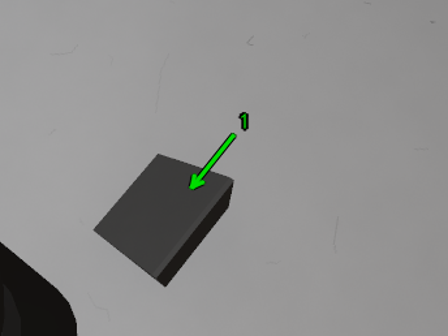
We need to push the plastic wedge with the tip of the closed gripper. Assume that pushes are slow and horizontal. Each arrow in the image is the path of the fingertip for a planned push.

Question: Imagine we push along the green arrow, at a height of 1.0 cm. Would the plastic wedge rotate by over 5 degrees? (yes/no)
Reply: no

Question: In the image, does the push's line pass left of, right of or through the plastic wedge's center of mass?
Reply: Through it

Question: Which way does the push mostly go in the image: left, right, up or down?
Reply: down

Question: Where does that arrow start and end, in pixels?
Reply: From (233, 135) to (192, 187)
